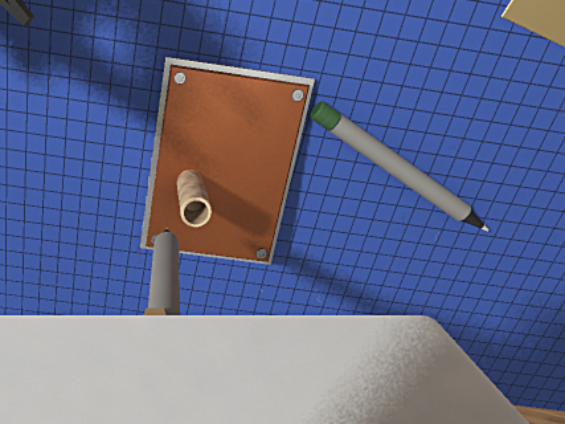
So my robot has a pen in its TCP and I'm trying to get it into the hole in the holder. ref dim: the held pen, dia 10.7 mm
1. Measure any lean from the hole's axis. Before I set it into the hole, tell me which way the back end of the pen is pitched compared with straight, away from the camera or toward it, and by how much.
Toward the camera by 2°
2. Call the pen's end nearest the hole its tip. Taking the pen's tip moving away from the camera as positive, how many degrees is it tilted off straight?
2°
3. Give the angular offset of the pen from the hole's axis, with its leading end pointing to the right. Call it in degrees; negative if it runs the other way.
2
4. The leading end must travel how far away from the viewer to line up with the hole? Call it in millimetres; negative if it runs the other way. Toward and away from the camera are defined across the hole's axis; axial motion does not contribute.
-4
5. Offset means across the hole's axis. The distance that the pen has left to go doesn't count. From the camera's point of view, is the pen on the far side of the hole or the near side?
The far side
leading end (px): [167, 229]
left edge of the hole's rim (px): [183, 214]
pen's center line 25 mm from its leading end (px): [166, 246]
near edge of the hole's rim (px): [194, 200]
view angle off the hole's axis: 17°
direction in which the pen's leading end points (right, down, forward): [0.03, -0.42, 0.91]
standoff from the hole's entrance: 7 mm
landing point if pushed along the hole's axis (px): [166, 224]
